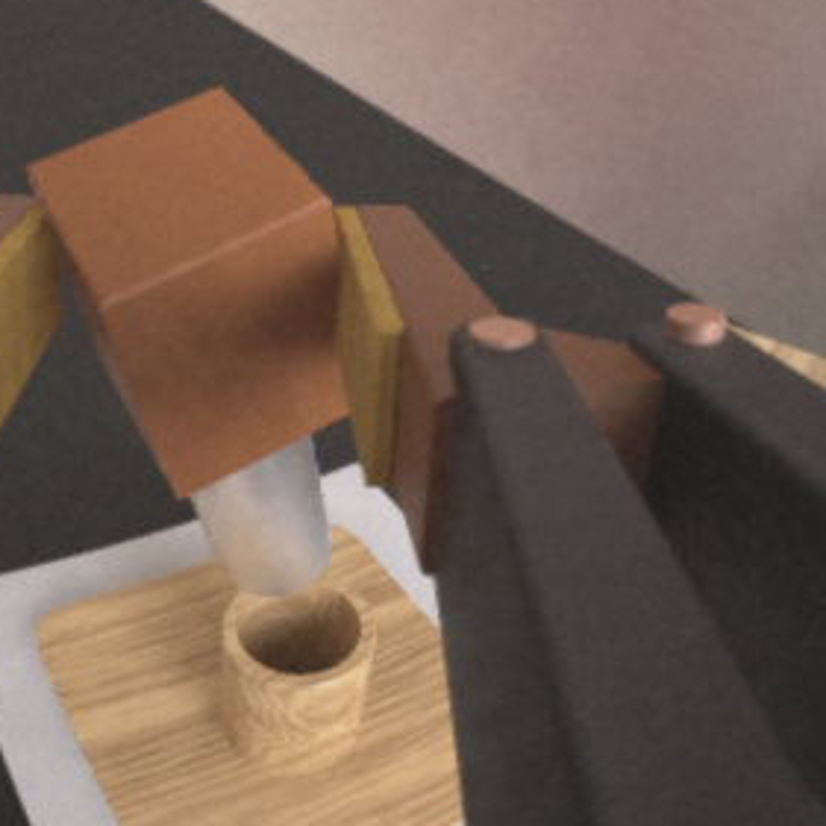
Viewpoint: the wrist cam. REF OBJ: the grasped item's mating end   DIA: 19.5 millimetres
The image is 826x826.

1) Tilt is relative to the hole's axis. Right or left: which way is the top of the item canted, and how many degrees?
Left, 8 degrees
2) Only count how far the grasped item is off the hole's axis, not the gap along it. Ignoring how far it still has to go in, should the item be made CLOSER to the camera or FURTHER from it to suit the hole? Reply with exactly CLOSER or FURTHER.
CLOSER
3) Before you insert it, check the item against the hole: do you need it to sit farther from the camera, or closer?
Closer
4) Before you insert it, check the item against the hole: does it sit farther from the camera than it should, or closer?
Farther
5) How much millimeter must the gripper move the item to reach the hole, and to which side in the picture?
5.2 mm to the right
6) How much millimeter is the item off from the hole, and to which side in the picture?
5.2 mm to the left
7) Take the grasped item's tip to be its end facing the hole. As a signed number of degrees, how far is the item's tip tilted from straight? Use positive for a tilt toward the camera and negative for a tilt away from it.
-14°
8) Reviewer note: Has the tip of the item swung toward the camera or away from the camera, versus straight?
The tip has swung 14° away from the camera.
